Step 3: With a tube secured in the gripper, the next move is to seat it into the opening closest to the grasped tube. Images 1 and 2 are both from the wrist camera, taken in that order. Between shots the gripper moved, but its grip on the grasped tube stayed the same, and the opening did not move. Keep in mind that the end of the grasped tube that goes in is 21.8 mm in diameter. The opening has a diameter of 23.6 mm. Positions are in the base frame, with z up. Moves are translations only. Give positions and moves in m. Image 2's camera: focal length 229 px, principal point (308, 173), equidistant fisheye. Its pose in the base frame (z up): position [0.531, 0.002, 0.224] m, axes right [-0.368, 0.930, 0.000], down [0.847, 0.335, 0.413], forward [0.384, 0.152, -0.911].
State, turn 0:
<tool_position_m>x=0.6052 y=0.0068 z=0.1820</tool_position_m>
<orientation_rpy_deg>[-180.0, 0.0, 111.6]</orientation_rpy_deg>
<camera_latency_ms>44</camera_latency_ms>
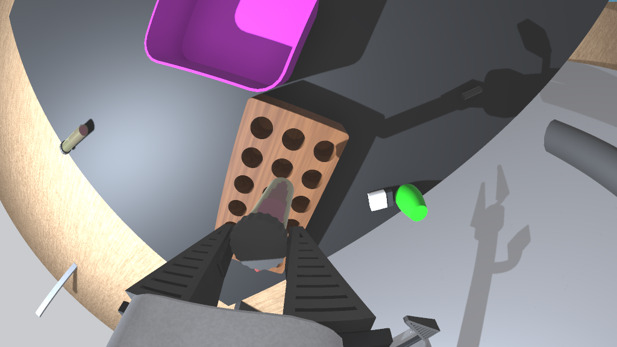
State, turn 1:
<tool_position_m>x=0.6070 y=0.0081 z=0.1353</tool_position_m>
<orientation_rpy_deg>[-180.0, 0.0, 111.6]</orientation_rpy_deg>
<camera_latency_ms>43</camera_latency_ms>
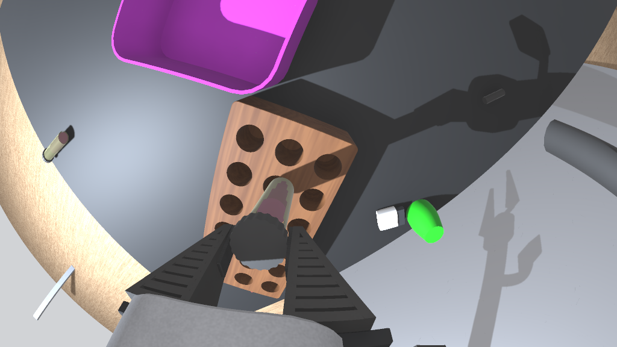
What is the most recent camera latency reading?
43 ms
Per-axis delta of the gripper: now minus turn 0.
x=0.0018 y=0.0013 z=-0.0467
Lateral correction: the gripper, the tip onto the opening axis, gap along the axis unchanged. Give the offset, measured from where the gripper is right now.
x=0.0038 y=-0.0043 z=0.0000
